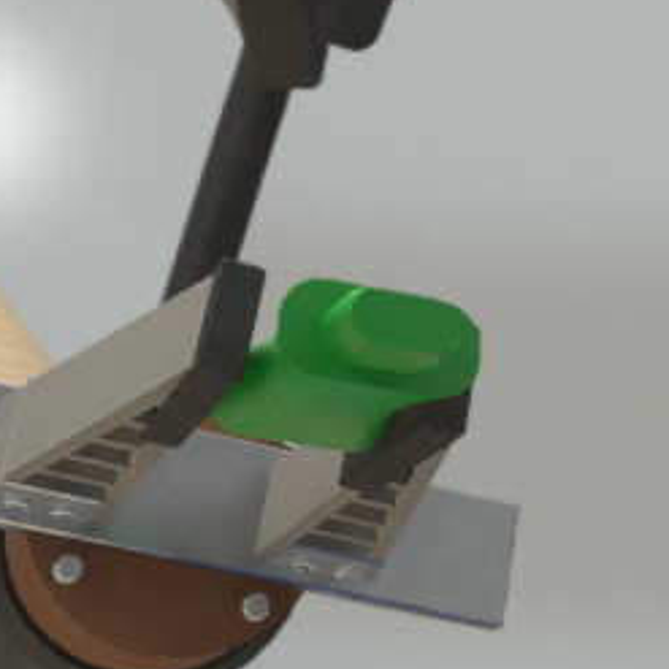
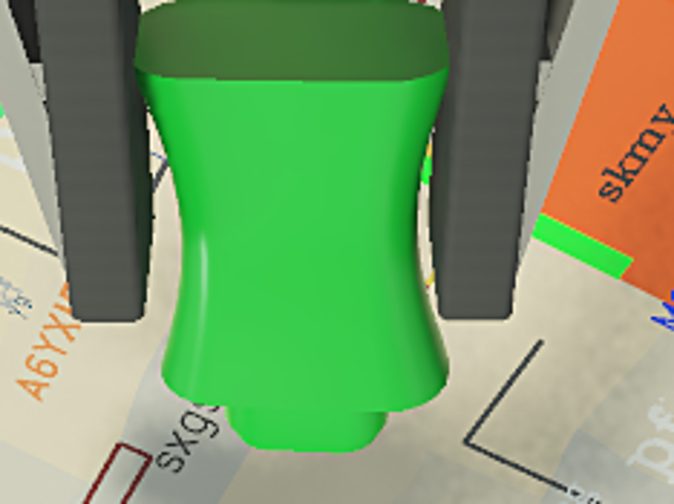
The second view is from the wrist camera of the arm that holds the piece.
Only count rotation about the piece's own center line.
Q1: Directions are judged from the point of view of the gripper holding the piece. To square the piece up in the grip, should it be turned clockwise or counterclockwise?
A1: counterclockwise
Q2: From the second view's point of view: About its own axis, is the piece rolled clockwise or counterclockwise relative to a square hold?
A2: clockwise
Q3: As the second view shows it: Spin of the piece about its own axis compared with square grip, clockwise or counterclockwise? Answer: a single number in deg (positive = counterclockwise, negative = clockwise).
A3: -5.4
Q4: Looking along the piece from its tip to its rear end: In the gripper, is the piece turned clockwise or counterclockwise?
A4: counterclockwise
